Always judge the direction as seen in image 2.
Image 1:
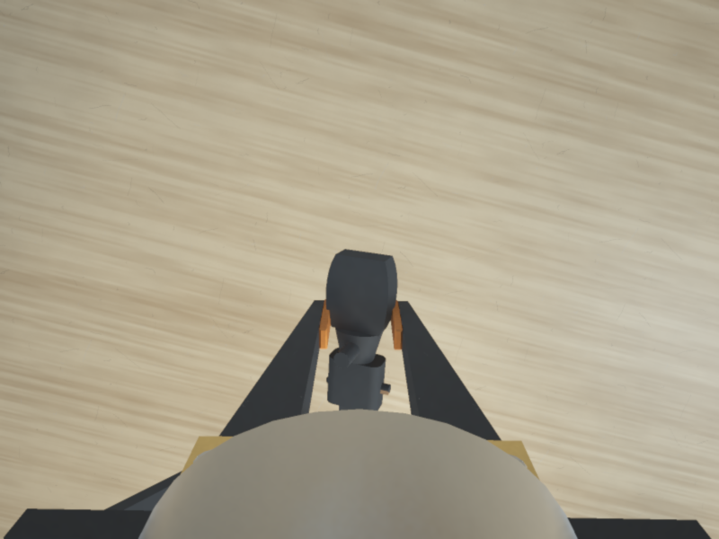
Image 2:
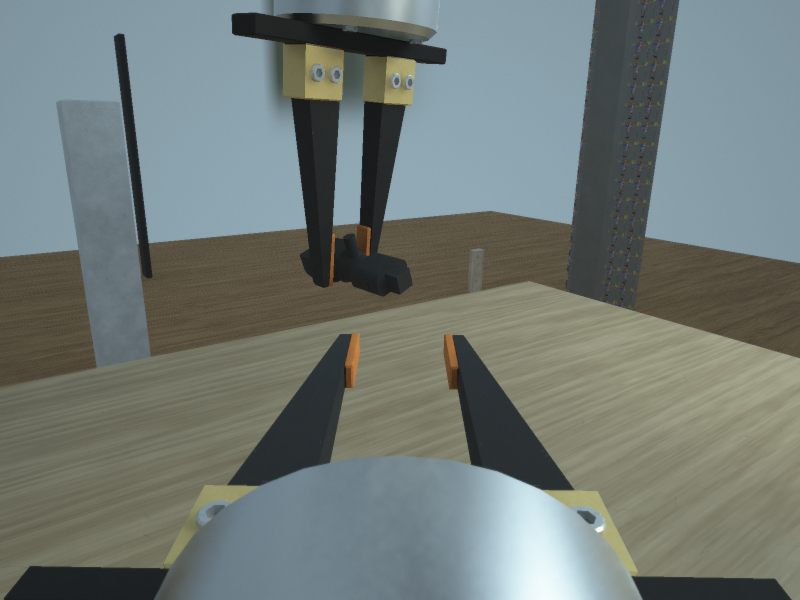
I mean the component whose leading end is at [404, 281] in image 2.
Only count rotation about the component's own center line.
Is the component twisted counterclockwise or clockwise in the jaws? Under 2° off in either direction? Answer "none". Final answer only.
Counterclockwise

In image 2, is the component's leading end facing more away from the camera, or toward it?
Toward

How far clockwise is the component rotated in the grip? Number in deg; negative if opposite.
-19
